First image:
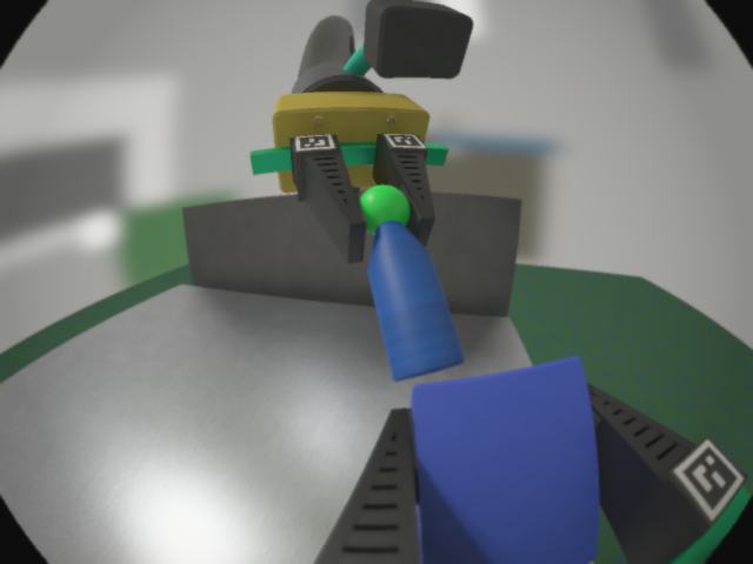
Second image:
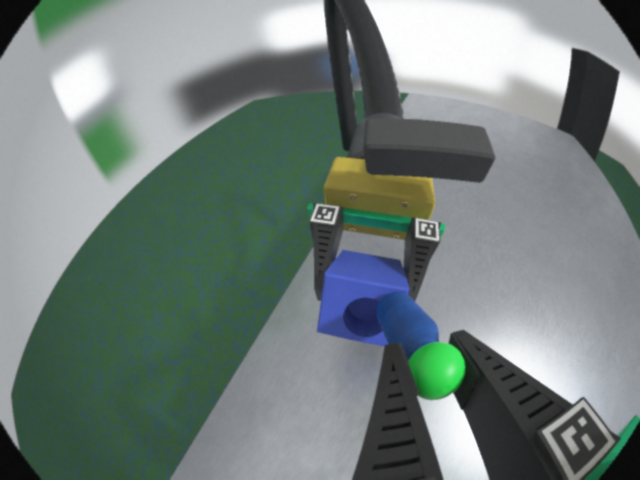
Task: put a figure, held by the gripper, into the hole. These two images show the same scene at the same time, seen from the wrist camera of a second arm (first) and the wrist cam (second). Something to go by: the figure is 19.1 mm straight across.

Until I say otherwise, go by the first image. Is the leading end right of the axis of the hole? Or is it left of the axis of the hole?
Left

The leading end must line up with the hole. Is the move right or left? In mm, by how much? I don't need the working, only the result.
Right, 11 mm

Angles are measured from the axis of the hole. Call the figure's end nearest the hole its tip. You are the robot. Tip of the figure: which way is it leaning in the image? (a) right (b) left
a

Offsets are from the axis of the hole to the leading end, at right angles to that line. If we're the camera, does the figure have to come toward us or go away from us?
away from us

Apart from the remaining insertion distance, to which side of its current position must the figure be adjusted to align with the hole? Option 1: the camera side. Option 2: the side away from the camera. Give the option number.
2

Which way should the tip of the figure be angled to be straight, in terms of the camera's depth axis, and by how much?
Toward the camera, 10°
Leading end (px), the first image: (429, 373)
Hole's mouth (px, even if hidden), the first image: (472, 386)
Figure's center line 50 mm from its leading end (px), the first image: (385, 216)
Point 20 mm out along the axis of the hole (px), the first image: (462, 324)
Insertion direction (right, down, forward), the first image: [0.04, 0.85, -0.52]
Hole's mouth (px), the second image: (365, 318)
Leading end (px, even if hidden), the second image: (395, 310)
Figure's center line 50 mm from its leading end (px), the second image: (432, 367)
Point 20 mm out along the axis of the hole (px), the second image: (362, 339)
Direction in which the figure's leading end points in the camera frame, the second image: [0.08, -0.05, 1.00]
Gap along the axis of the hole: 4 mm
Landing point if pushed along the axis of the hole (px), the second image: (394, 306)
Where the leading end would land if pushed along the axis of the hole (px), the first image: (430, 388)

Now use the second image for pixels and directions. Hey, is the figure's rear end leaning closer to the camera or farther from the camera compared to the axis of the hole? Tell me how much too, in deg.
Closer, 6°

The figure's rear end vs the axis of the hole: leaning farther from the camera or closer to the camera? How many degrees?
Closer, 6°
